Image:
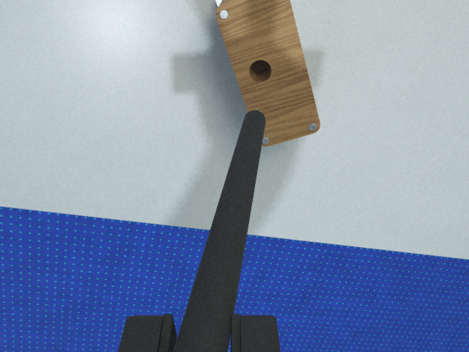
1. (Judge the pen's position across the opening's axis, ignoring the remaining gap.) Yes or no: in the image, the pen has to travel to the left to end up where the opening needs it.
No

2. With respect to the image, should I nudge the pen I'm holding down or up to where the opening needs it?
down

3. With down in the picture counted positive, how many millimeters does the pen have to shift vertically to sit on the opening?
5.1 mm

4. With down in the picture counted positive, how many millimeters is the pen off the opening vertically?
-5.1 mm

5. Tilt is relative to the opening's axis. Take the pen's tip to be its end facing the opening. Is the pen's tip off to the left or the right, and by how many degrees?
The right, 5°
